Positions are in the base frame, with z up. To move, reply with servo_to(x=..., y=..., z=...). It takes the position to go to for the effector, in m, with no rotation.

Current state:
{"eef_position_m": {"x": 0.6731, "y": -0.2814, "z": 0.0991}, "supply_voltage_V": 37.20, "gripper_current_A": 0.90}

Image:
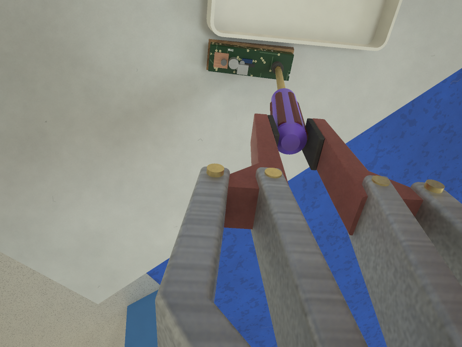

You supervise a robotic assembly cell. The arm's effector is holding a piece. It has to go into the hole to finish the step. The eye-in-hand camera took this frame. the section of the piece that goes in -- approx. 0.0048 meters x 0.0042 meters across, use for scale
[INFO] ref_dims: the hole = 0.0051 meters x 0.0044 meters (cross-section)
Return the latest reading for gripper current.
0.90 A
